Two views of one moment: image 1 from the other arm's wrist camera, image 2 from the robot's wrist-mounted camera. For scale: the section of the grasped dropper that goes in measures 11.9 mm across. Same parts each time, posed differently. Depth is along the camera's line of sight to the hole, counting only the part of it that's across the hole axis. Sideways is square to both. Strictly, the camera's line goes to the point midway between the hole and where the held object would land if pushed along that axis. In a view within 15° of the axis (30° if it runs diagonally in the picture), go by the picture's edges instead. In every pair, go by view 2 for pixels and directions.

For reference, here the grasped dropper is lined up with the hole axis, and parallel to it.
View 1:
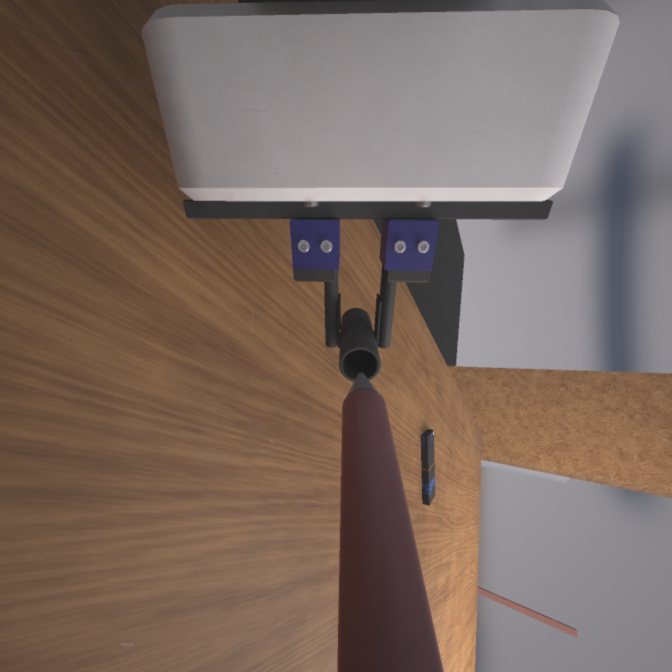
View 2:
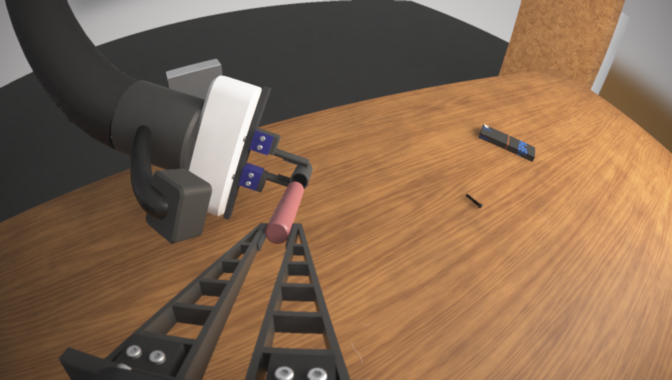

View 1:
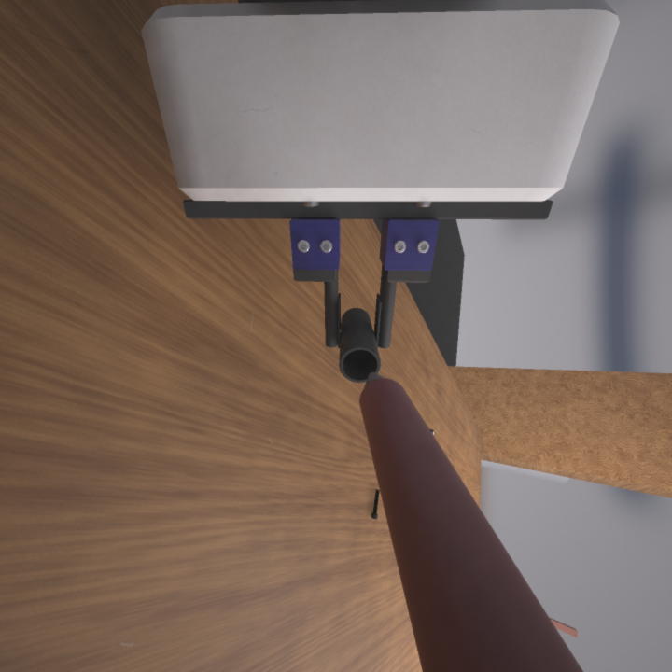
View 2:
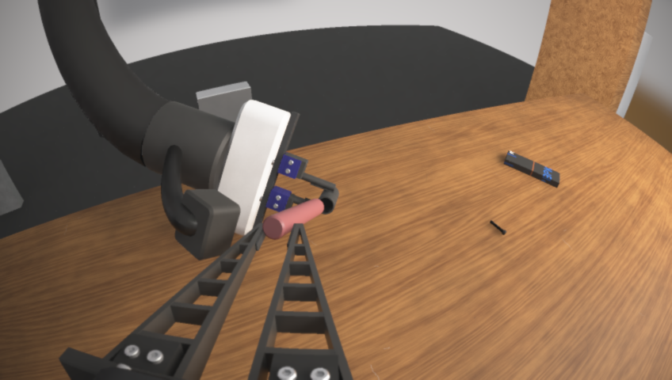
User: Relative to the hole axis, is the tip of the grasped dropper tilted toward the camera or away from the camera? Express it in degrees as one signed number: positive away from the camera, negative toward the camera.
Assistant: 3
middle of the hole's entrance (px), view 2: (325, 205)

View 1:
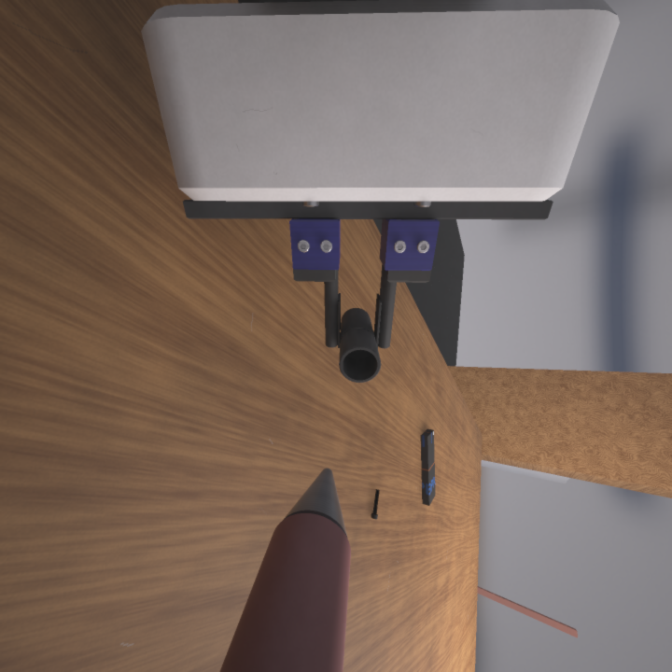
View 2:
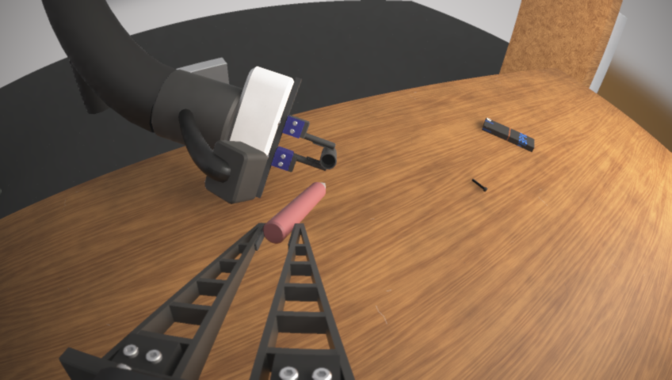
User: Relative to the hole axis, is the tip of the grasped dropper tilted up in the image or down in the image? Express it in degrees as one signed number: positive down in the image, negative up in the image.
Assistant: 0
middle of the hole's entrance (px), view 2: (328, 161)

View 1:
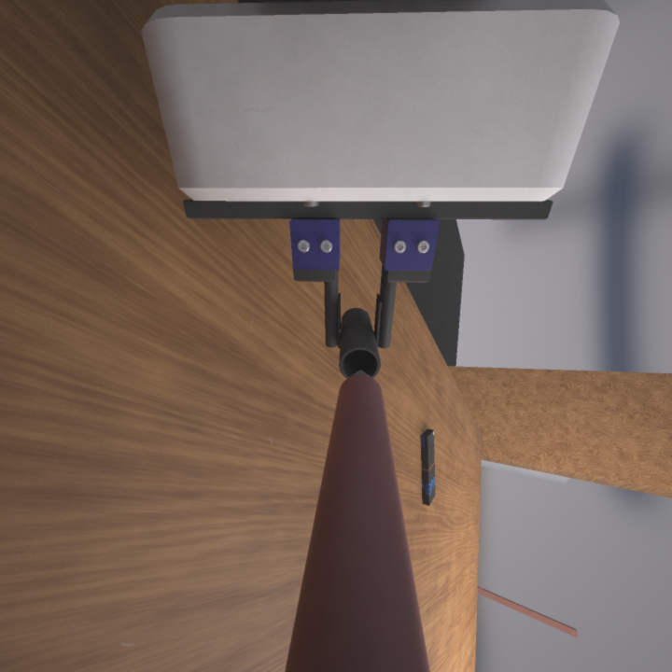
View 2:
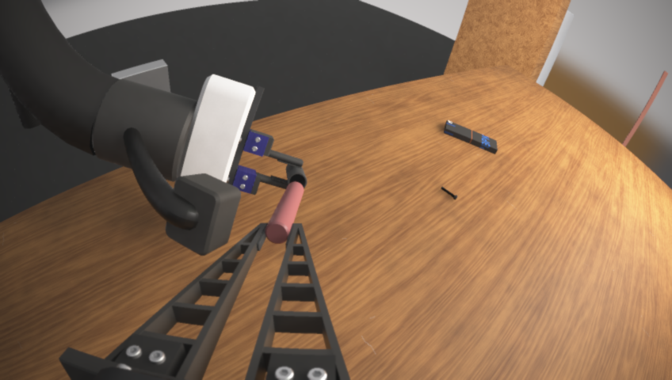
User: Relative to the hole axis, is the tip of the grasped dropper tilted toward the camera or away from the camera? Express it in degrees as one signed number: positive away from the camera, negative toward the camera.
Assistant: 3
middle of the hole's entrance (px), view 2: (297, 181)

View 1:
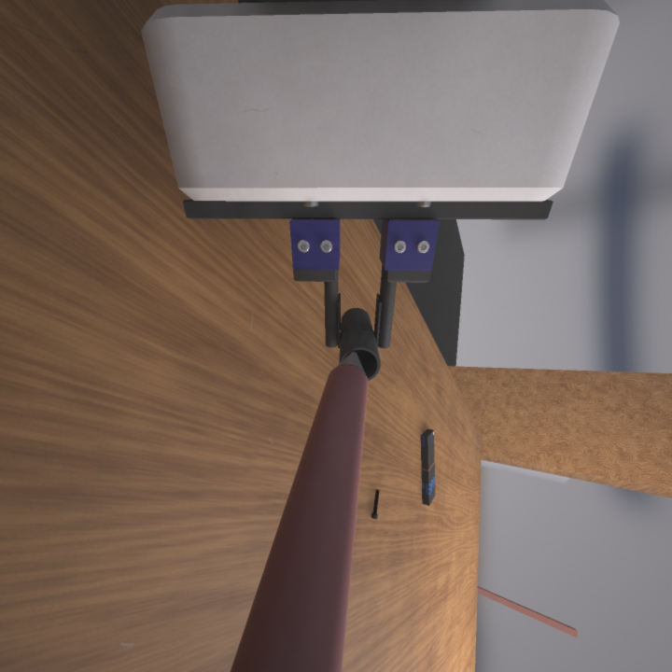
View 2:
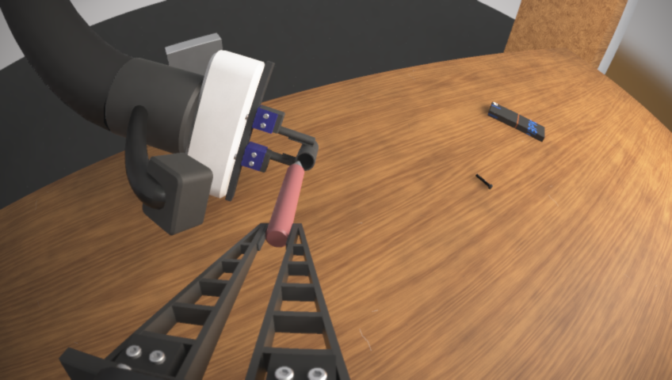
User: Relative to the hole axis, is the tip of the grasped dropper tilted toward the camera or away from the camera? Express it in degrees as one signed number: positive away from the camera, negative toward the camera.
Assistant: -7
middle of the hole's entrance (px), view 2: (305, 161)
